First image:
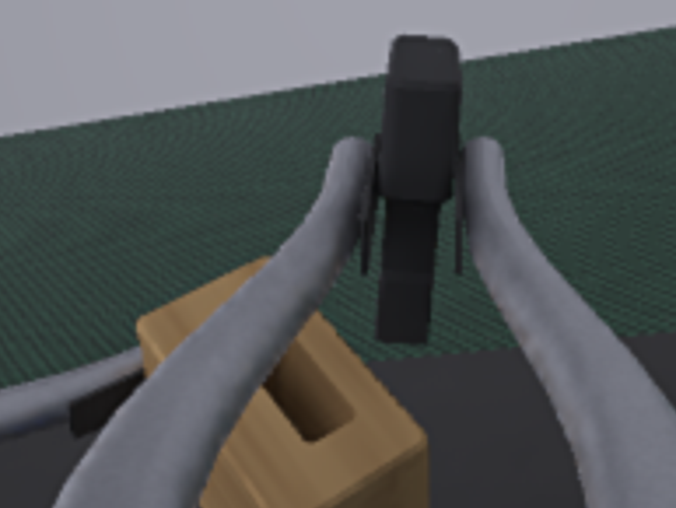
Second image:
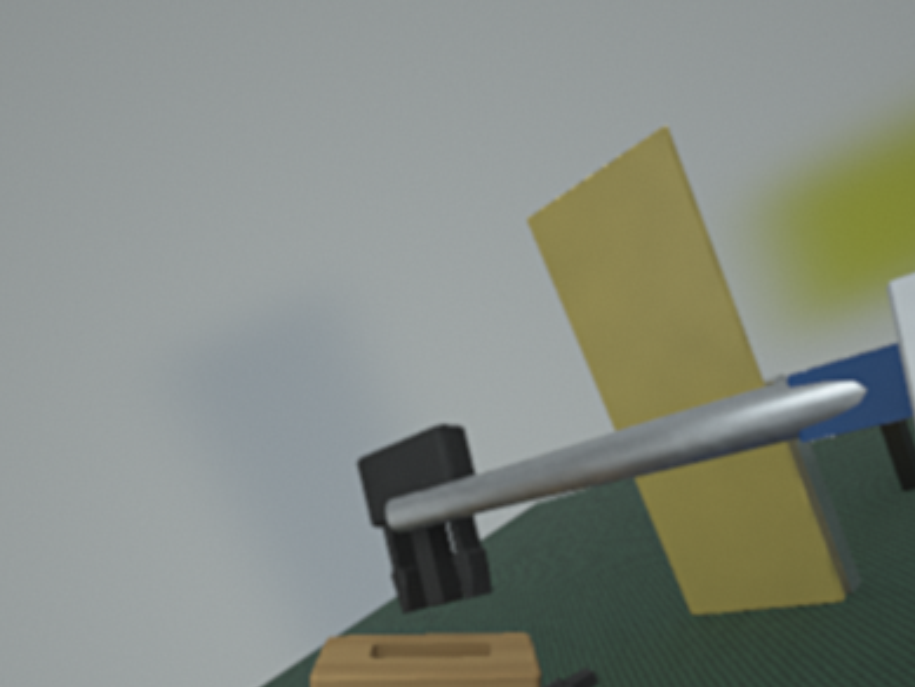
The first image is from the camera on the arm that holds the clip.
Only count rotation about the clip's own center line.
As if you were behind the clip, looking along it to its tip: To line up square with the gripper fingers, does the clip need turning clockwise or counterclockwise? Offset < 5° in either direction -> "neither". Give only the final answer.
neither
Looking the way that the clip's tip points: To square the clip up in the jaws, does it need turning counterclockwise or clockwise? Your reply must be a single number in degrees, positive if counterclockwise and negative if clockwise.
-1
